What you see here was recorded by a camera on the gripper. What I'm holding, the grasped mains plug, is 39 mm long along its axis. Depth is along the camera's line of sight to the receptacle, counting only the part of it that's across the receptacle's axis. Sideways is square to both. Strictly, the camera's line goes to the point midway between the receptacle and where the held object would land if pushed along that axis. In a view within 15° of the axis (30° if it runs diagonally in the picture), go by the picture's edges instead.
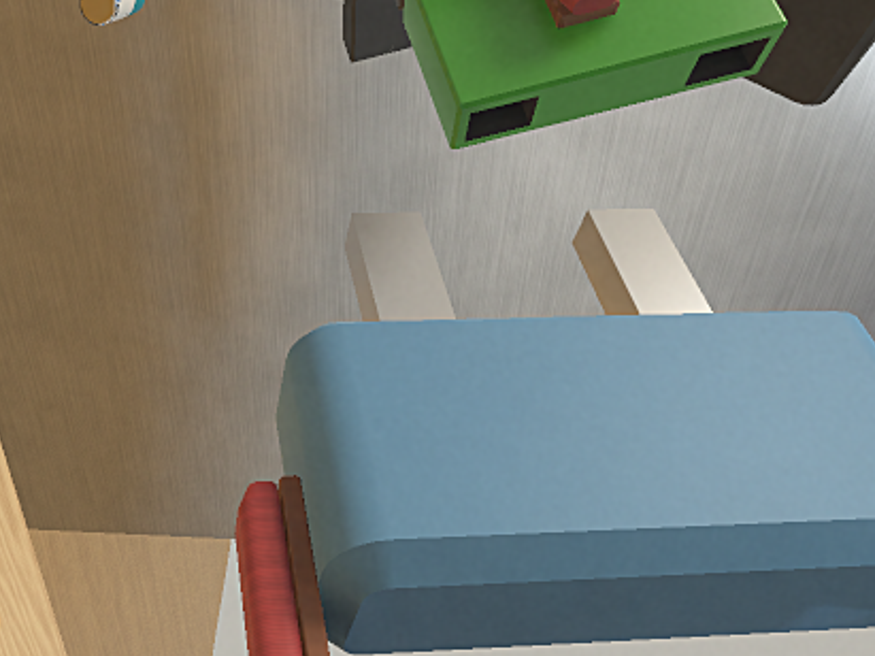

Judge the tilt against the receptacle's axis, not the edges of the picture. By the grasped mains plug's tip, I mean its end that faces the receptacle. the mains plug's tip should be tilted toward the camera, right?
yes
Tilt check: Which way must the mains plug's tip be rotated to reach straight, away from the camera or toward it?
The tip must be rotated 16° toward the camera.
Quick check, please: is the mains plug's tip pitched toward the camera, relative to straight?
No
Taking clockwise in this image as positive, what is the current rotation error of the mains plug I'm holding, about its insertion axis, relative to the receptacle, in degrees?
+13°
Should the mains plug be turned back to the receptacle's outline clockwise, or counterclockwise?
counterclockwise
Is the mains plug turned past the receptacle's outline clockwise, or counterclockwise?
clockwise
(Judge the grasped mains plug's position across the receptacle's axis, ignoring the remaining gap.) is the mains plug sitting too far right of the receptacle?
no
